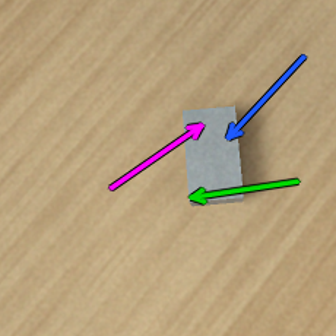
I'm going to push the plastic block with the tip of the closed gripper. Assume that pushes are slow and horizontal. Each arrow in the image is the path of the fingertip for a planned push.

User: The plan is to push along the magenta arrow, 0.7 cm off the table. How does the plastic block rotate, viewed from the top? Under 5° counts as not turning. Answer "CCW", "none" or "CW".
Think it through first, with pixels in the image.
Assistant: The push goes from (111, 187) to (201, 125).
In the image, it goes mostly right.
The center of mass is at (213, 157).
The push's line passes above the center of mass.
Pushing right, above the center of mass, turns it clockwise.
Answer: CW
